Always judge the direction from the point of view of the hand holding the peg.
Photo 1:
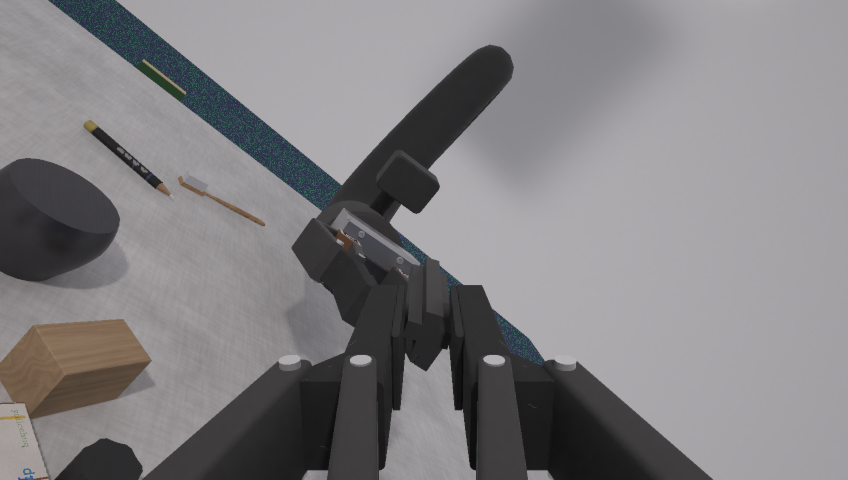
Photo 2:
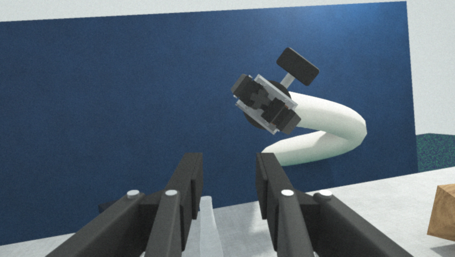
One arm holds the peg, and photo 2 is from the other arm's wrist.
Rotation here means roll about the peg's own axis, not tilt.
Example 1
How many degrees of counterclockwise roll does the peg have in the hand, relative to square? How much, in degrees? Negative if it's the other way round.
-18
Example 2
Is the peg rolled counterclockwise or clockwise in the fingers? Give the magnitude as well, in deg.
18° clockwise
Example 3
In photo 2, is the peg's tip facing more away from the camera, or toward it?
toward
